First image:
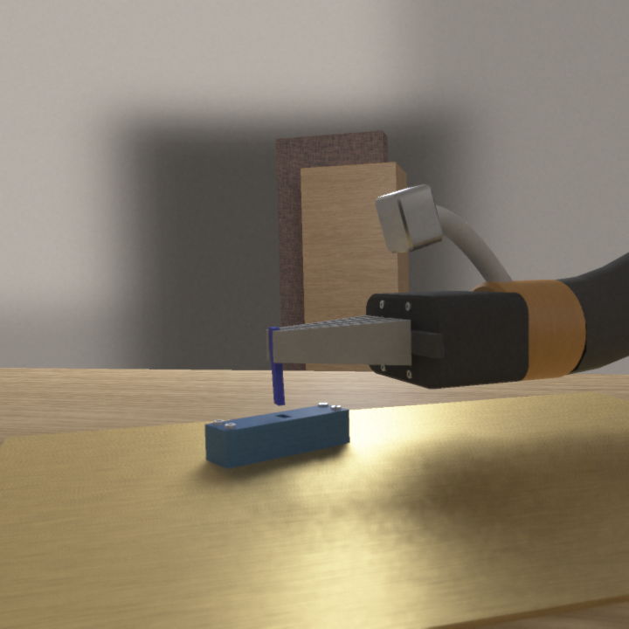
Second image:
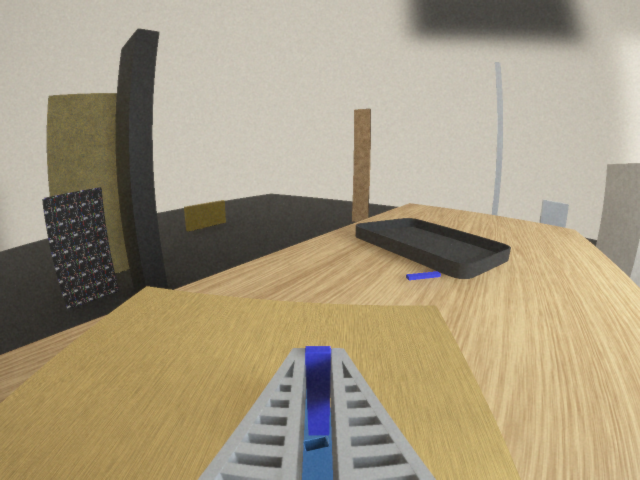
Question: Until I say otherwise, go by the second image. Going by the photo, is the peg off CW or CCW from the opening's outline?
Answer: It's off 17° CW.
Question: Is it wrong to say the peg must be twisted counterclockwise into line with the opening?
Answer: No
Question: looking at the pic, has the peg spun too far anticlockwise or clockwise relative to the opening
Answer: clockwise
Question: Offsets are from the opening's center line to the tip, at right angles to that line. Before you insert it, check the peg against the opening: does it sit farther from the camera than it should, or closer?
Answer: Farther
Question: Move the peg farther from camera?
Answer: No
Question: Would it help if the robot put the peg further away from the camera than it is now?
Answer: No
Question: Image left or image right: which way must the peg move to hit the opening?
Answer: Image left
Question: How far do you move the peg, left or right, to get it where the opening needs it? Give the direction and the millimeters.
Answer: 1.2 mm left
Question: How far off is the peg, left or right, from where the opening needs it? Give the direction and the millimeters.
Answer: 1.2 mm right
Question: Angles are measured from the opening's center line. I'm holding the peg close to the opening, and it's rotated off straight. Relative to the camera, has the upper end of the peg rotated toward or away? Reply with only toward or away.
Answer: away
